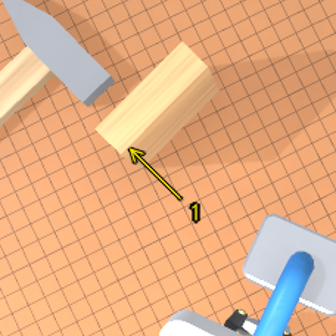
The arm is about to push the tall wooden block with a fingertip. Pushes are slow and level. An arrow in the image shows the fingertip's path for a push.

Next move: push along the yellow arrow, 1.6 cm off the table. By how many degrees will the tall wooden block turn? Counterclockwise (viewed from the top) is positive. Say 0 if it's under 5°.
-41
